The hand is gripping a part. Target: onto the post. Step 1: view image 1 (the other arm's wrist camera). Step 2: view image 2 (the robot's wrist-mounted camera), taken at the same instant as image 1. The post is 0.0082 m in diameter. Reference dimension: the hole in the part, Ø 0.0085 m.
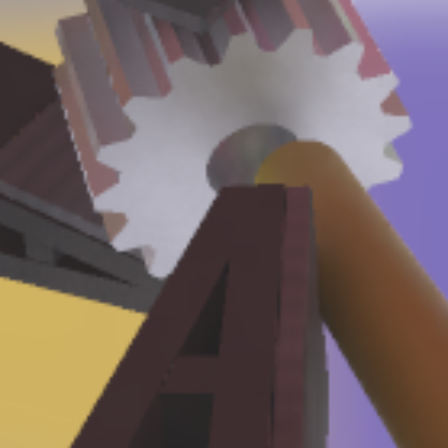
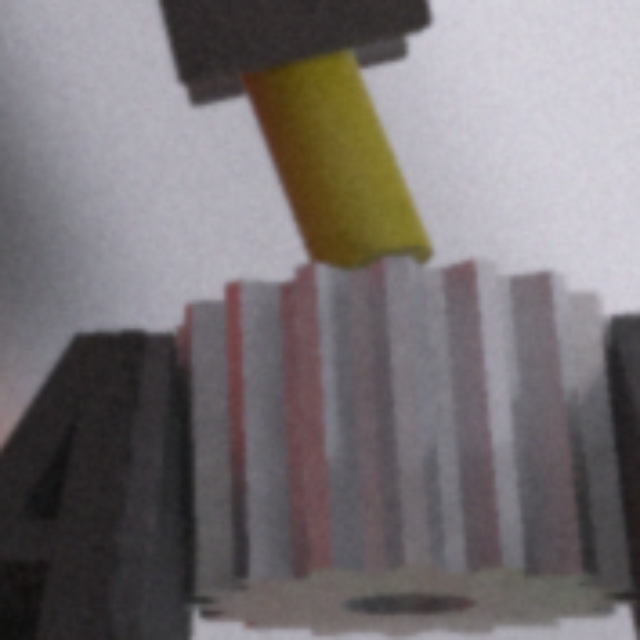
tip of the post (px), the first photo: (301, 186)
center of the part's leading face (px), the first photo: (254, 163)
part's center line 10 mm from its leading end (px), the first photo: (222, 90)
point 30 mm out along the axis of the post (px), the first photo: (218, 60)
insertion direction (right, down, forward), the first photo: [0.19, 0.21, -0.96]
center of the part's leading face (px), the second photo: (388, 322)
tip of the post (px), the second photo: (377, 271)
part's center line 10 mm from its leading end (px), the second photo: (399, 475)
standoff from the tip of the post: 4.3 mm
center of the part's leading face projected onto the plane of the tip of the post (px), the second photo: (365, 263)
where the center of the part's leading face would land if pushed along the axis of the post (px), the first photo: (267, 184)

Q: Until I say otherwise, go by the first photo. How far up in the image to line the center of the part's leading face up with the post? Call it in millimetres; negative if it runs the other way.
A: -0.4

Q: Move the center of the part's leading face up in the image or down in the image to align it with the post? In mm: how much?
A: 0.4 mm down

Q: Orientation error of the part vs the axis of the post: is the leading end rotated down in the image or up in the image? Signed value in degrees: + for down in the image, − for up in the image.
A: 17

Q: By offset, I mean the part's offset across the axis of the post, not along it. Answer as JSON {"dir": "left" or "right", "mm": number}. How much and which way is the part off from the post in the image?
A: {"dir": "left", "mm": 2.9}

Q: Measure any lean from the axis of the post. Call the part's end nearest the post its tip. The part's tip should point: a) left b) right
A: a

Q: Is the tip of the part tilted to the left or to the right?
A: The tip is tilted to the right.
